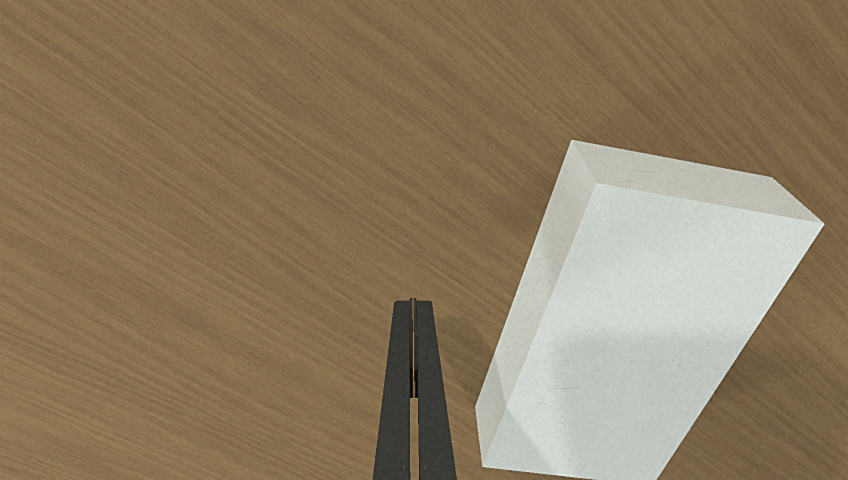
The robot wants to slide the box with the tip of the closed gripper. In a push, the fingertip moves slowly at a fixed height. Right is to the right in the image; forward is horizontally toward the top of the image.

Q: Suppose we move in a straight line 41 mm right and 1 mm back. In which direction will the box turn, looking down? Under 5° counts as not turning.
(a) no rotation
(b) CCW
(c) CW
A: c
